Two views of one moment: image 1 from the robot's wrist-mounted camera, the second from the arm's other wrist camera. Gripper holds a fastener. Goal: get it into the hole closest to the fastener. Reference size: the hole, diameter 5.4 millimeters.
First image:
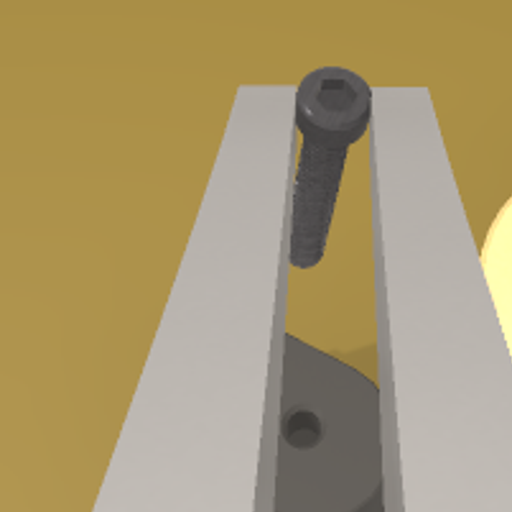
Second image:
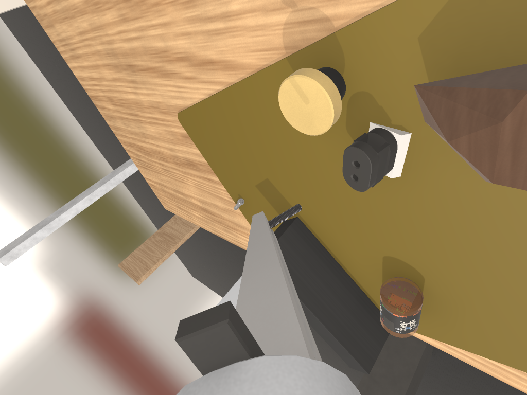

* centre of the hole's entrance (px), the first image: [303, 425]
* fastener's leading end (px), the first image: [303, 250]
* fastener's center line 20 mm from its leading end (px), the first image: [321, 161]
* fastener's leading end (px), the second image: [299, 207]
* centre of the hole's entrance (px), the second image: [356, 164]
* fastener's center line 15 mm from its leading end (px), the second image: [281, 218]
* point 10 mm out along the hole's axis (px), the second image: [346, 171]
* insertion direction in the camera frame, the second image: [0.77, -0.54, 0.35]
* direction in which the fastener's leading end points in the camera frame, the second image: [0.80, -0.44, 0.40]
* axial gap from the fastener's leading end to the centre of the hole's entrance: 54 mm
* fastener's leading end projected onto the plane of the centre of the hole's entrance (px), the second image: [356, 164]
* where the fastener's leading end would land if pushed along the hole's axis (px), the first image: [307, 431]

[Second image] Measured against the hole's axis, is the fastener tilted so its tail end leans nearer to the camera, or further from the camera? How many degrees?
4 degrees nearer

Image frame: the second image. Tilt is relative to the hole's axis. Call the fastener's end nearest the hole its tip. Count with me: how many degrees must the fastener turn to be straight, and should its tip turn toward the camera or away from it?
4 degrees, toward the camera.

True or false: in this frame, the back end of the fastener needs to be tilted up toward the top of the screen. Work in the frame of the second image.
False

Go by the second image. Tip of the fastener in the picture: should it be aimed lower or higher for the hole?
higher

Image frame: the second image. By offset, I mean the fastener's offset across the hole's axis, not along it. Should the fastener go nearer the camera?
No

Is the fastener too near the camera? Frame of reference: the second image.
Yes

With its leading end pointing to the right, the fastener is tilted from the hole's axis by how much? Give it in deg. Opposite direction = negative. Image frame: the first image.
-6

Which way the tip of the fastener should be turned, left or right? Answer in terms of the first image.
It should be turned to the right.

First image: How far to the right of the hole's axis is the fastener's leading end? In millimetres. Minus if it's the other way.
0
